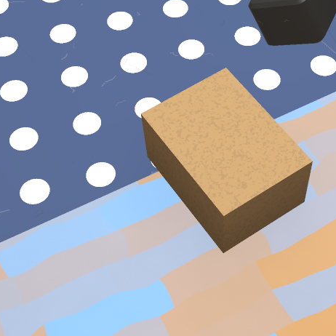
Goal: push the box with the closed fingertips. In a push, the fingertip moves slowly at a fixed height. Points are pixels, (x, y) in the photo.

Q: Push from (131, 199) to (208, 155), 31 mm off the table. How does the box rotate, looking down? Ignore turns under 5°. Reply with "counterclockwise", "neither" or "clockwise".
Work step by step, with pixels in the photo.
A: In the photo, it goes mostly right.
The center of mass is at (224, 158). Projected to the push's height, it's at (224, 145).
The push's line passes through the center of mass.
Pushing right, through the center of mass, slides it with almost no turn.
Answer: neither
